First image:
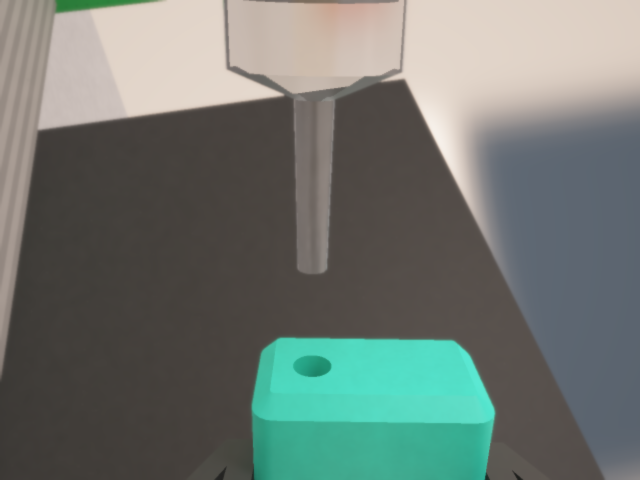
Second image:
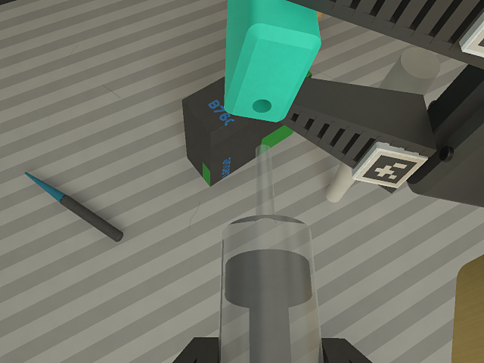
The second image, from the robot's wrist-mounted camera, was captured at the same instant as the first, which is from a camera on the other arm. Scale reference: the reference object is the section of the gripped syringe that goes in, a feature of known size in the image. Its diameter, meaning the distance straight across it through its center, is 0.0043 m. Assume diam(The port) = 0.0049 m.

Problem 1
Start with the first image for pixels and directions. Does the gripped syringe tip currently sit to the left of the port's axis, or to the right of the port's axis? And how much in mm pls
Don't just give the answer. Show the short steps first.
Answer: Tip at (312, 268), port at (312, 365)
Gap along the axis ≈ 13.4 mm
Pushed straight in, it lands at (310, 365)
Its miss has a component of 1.3 px to the left
Scale that way ≈ 7.92 px/mm
Offset = 1.3 / 7.92 = 0.2 mm
=> 0.2 mm left
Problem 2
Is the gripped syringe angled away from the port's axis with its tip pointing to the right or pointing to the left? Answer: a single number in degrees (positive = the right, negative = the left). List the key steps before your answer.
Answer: Tip at (312, 268)
20 mm back along its center line: (314, 93)
If it were straight, that would be at (314, 93)
The difference has a component of 0.0 px to the left
At about 9.51 px/mm, that's 0.0 / 9.51 = 0.0 mm
Its rear end leans asin(0.0 / 20) = 0° that way
=> 0
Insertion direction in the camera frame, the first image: [-0.02, 0.94, 0.35]
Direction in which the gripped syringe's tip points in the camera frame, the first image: [-0.02, 0.94, 0.35]
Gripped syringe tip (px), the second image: (263, 149)
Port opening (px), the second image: (261, 106)
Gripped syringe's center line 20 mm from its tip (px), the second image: (265, 225)
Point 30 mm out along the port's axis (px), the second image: (265, 210)
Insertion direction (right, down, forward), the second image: [0.00, -0.84, 0.55]
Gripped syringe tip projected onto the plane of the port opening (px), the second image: (261, 106)
